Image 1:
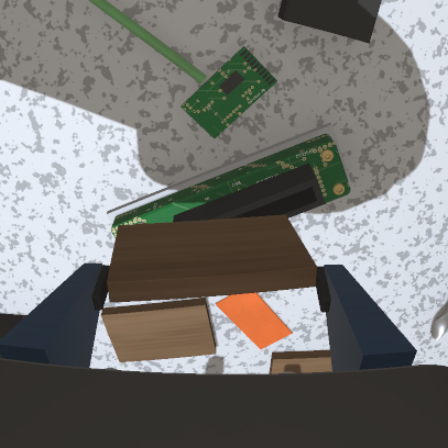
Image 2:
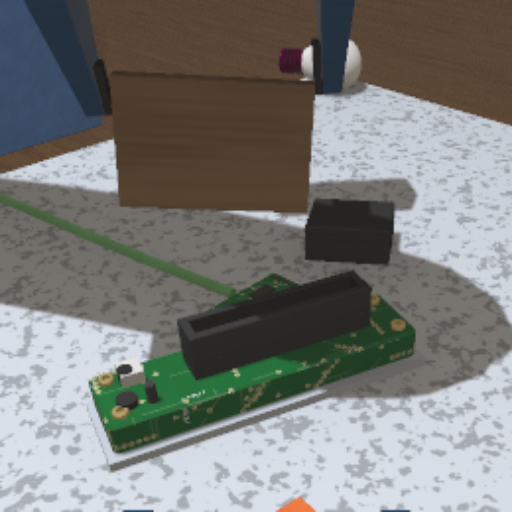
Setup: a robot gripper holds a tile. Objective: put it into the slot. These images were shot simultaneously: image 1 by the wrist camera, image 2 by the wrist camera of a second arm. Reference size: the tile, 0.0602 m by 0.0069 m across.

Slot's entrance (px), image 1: [248, 219]
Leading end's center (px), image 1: [203, 228]
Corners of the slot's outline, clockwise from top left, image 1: [180, 237], [312, 187], [317, 201], [187, 250]
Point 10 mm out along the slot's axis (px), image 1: [249, 232]
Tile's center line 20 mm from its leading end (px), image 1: [208, 254]
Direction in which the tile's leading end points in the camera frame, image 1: [-0.14, -0.32, 0.94]
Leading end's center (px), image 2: [214, 206]
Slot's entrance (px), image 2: [276, 302]
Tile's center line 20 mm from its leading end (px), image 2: [214, 144]
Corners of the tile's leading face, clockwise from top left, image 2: [122, 199], [305, 206], [307, 213], [119, 207]
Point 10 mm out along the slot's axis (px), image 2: [275, 276]
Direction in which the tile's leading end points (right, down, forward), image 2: [-0.06, 0.84, 0.54]
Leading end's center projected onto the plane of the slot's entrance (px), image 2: [223, 283]
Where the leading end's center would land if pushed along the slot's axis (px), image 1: [204, 192]

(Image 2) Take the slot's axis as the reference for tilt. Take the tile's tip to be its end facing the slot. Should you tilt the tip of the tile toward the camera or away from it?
away

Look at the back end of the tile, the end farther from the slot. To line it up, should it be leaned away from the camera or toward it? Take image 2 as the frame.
Toward it

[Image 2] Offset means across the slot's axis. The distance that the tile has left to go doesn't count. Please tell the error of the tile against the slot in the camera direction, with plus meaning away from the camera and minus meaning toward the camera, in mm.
+14.5 mm

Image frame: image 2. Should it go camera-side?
Yes.

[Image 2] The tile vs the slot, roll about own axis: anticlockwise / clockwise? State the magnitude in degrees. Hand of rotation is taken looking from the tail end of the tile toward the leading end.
22° clockwise

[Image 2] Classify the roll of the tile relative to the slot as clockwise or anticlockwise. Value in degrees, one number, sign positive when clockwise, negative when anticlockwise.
+22

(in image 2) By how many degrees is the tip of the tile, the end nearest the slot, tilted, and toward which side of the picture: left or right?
5° to the left

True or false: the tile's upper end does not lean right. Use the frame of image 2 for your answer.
false
